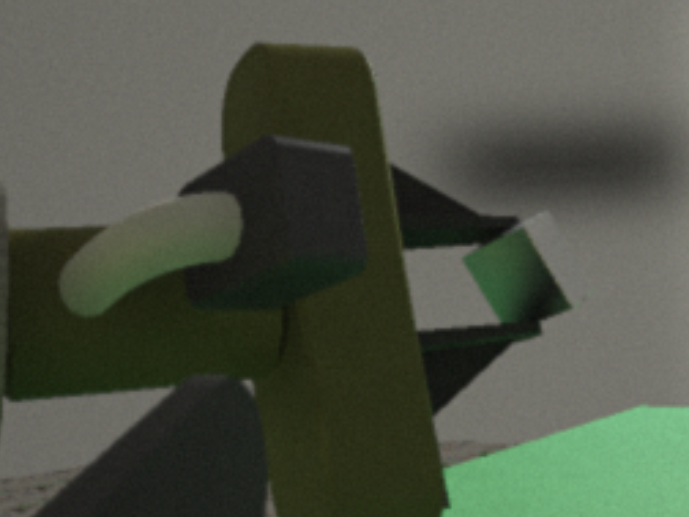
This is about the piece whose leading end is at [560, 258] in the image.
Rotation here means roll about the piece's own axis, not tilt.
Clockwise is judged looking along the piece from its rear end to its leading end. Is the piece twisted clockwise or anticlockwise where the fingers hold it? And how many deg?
clockwise, 26°
